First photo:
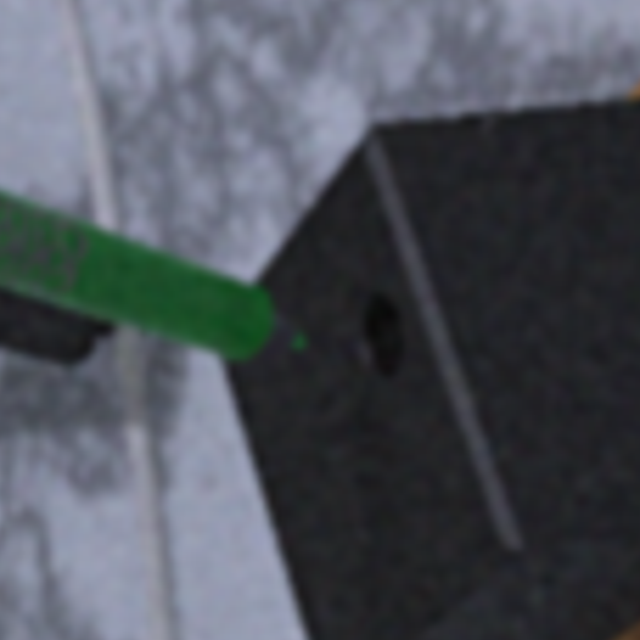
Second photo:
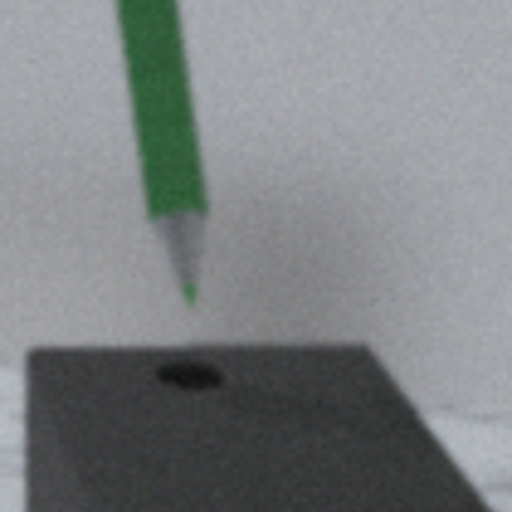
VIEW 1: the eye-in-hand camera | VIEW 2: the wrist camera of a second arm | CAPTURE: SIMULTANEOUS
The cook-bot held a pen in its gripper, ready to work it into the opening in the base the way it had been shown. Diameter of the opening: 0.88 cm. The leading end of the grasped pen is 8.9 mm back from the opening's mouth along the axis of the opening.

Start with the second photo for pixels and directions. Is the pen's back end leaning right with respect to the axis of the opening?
No
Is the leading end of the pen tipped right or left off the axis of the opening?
Right
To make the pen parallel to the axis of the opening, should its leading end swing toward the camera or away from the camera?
Away
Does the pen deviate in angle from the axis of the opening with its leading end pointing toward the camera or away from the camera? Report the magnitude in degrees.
Toward, 32°
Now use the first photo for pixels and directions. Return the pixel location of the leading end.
(303, 343)
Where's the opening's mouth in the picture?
(381, 334)
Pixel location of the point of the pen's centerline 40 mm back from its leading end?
(47, 253)
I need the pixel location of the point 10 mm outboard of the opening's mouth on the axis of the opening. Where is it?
(294, 346)
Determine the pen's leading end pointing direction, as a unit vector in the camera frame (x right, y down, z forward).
[0.62, 0.26, 0.74]
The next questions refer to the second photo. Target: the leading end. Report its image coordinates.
(192, 307)
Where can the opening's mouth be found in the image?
(190, 374)
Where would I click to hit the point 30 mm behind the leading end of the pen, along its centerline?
(155, 61)
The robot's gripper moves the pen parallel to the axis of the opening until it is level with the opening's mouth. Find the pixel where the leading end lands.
(188, 374)
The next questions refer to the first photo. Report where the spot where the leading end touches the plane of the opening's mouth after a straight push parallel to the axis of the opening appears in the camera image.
(380, 332)
